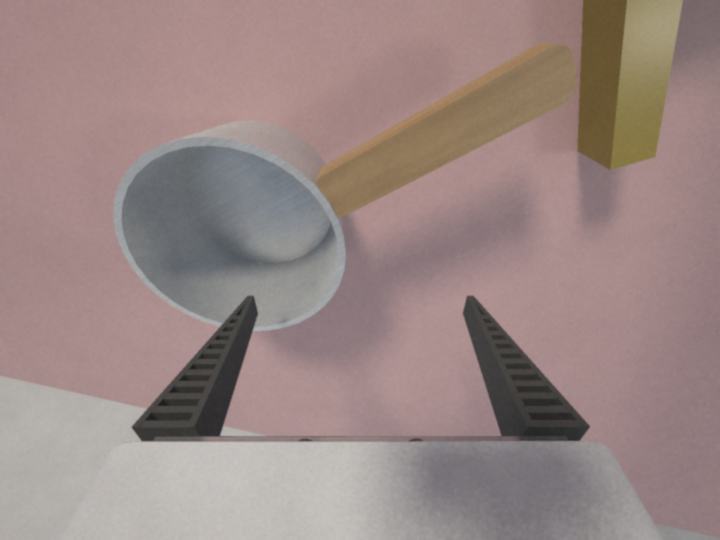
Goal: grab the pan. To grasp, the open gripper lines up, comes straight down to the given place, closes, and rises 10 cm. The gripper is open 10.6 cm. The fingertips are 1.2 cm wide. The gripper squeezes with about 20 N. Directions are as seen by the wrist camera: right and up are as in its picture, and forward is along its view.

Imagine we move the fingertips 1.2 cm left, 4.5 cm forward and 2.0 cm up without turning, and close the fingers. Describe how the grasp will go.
It swings in the fingers, since they grip too far from its center of mass.
